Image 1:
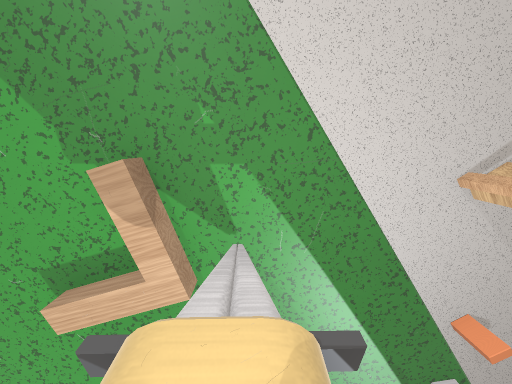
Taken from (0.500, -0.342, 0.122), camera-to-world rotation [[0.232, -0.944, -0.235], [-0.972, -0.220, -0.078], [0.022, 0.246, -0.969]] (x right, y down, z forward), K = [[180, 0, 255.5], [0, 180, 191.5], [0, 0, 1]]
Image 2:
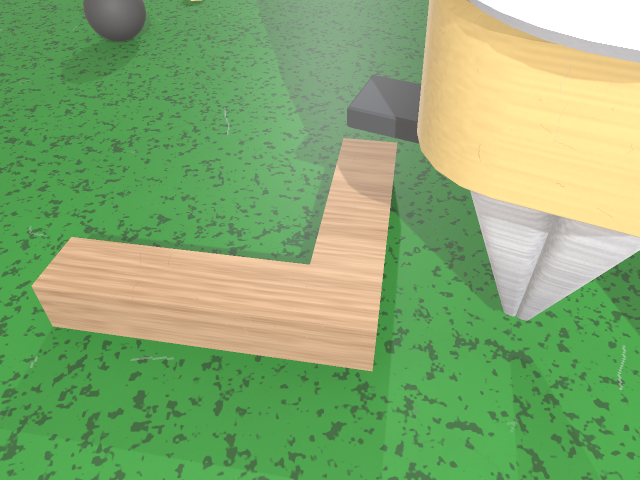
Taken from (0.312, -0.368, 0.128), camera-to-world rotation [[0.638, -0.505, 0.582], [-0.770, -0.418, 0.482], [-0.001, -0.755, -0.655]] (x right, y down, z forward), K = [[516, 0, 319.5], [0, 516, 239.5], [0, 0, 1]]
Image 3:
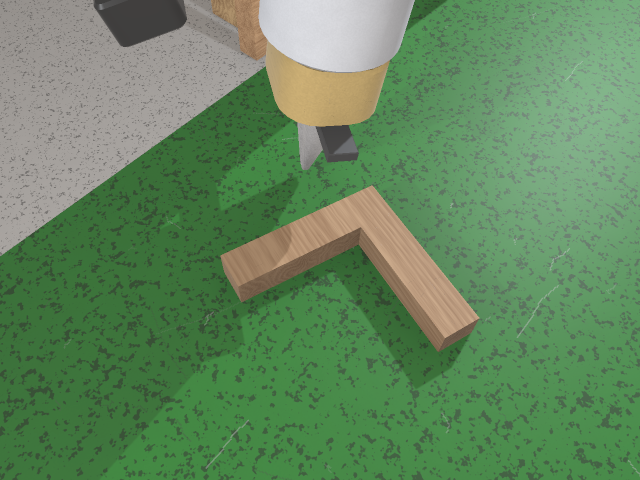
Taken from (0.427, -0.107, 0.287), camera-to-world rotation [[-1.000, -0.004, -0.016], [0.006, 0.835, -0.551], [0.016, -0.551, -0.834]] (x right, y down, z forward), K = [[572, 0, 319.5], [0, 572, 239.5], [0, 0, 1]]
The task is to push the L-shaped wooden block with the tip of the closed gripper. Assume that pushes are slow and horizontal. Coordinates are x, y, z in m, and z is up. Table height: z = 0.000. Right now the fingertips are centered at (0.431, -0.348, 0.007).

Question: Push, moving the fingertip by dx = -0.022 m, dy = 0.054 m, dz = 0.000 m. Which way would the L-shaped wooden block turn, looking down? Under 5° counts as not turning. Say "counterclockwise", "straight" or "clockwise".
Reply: straight

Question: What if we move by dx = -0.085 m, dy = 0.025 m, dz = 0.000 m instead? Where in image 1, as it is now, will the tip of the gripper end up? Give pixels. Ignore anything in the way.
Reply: (185, 330)
